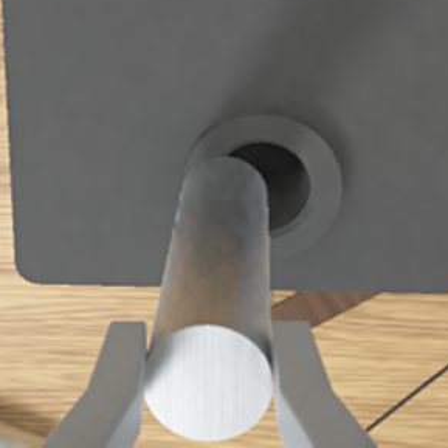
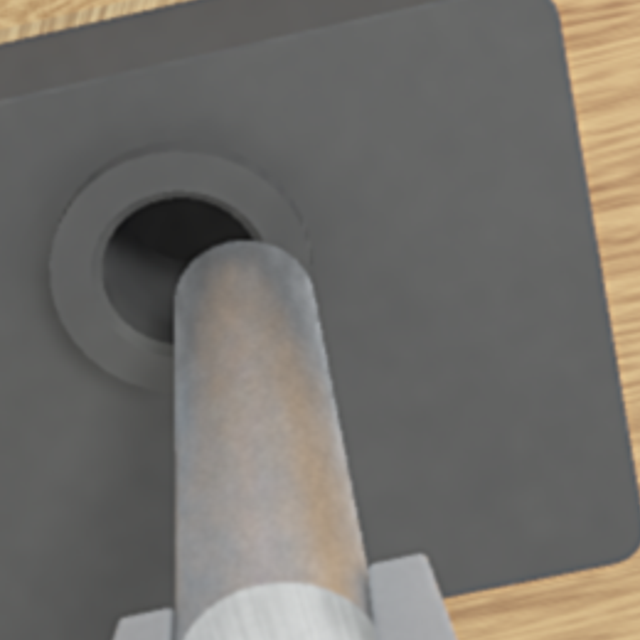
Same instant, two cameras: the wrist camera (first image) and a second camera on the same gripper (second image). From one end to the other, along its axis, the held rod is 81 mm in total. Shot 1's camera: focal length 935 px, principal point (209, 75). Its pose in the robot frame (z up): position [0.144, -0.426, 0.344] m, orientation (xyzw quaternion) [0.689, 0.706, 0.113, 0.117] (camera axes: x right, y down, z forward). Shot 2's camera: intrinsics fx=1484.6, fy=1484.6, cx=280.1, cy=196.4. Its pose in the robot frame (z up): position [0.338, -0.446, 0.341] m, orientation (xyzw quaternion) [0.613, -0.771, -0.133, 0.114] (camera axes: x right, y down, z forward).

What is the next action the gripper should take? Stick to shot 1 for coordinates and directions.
Swing the held rod's tail end 2° right and 4° farther from the camera, pivoting on its tip. Shift the held rod 0.0096 m right and 0.0035 m farther from the camera. Then guide it straight in.
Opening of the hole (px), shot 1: (261, 190)
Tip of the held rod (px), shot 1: (224, 197)
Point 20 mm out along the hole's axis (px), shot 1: (265, 226)
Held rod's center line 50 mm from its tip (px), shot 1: (215, 293)
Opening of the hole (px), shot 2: (181, 276)
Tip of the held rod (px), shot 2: (244, 304)
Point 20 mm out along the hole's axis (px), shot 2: (174, 330)
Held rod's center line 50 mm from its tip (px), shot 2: (263, 492)
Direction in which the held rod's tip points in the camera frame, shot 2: [-0.07, -0.40, 0.92]
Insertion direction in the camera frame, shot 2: [-0.01, -0.34, 0.94]
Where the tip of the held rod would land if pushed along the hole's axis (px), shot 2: (245, 278)
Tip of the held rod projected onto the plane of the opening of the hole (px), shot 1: (223, 180)
